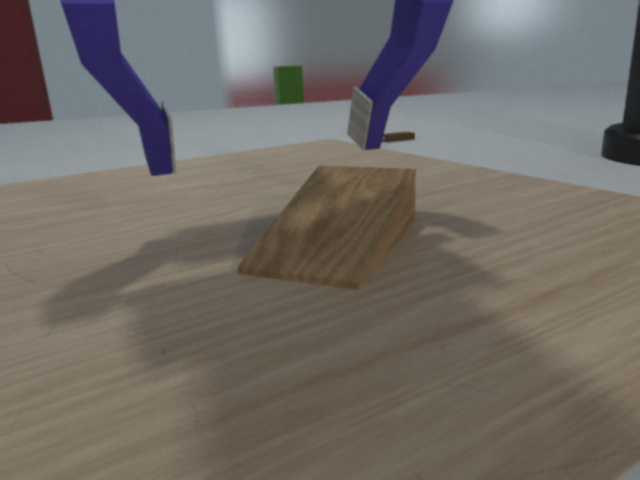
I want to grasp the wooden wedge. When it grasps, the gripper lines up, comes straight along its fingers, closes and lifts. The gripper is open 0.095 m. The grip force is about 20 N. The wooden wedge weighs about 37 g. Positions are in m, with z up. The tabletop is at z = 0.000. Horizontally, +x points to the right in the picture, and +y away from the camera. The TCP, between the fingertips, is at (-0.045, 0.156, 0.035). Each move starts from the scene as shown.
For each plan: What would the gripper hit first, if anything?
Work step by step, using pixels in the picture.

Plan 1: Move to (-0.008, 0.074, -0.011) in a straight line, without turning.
Path of the gripper's tip: (269, 152) to (354, 304)
Height above the table: 0.035 m to -0.011 m
After 0.022 m, a finger hits the wooden wedge at (383, 167).
Answer: The wooden wedge

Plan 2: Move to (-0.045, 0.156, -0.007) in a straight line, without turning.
Path of the gripper's tip: (269, 152) to (275, 230)
Height above the table: 0.035 m to -0.007 m
After 0.032 m, a finger hits the table at (179, 240).
Answer: The table
